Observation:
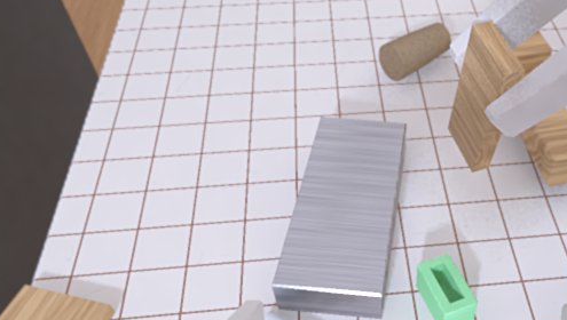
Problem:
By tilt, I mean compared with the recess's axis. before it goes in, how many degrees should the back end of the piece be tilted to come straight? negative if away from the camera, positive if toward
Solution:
-9°
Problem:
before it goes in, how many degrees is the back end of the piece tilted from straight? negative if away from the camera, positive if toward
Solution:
+9°
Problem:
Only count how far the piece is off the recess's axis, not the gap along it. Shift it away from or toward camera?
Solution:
Toward
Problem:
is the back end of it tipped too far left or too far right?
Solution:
right
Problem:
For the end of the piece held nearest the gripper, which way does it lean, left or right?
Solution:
right
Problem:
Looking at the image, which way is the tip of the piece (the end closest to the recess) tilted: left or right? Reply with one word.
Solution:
left
